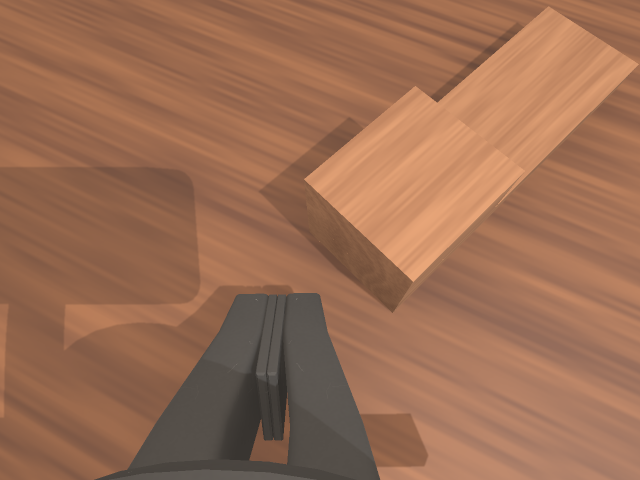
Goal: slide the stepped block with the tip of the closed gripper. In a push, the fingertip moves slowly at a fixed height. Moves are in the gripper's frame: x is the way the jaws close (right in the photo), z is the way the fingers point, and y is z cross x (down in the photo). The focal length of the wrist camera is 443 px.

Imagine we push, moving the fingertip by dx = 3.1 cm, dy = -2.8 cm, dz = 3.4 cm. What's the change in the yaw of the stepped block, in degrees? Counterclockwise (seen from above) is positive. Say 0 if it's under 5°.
-8
